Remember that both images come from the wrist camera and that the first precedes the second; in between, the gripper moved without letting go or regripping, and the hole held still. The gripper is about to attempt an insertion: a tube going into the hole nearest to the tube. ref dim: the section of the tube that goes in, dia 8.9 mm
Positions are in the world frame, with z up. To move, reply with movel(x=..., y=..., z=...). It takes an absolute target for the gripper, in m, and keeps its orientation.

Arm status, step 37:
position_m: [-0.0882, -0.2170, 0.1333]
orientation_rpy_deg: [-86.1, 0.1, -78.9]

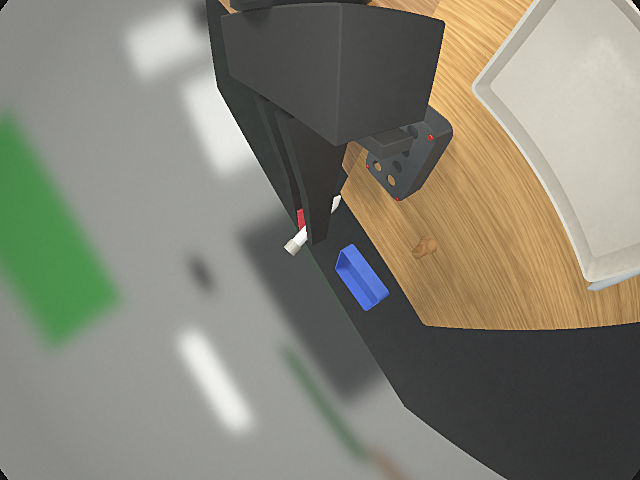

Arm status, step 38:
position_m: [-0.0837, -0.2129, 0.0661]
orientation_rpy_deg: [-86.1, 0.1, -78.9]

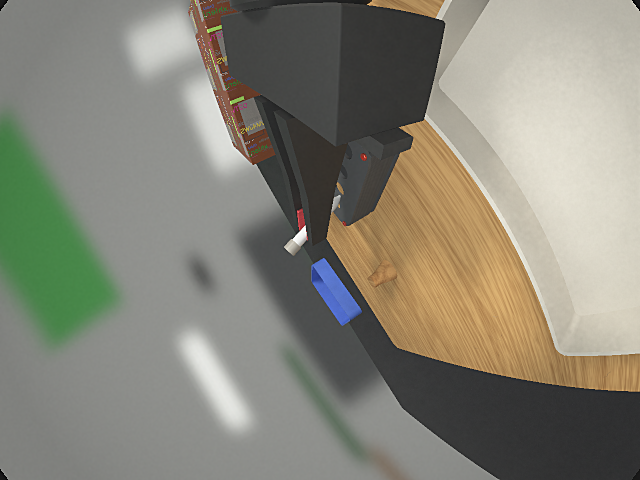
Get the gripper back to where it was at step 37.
movel(x=-0.0882, y=-0.2170, z=0.1333)
